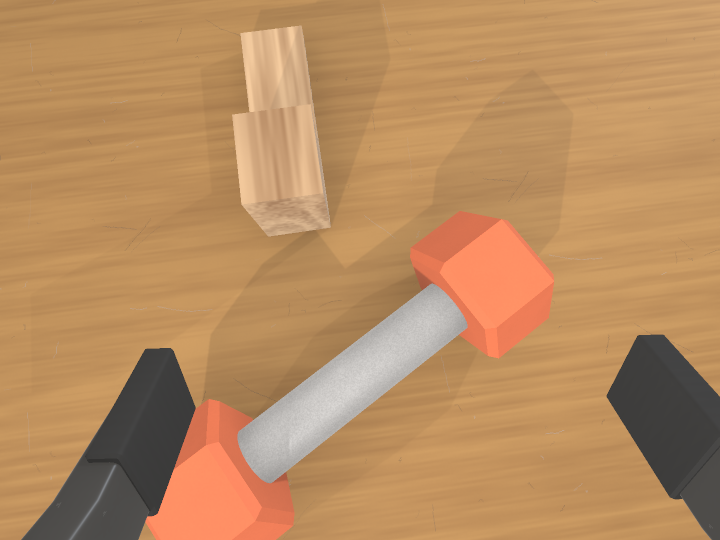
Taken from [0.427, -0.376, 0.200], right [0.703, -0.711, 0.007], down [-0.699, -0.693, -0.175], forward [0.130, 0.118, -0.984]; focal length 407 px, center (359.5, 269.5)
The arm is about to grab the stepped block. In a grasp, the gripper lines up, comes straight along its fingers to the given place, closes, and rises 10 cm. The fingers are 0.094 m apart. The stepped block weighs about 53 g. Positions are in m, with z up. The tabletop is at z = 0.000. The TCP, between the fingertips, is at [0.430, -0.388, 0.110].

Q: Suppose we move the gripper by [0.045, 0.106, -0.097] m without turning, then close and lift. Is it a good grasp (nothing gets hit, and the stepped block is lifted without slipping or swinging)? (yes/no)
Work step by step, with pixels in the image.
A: Open fingertips: [194, 138] and [384, 134]
Their height above the table: 0.013 m
Way in: clear.
The fingers overlap it by 0.058 m from their tips.
Width at the pads: 0.034 m
Once gripped, the pads press on it about 5° from head-on.
Weight: about 53 g
Center of mass: [285, 149]
The pads can hold that.
Answer: yes
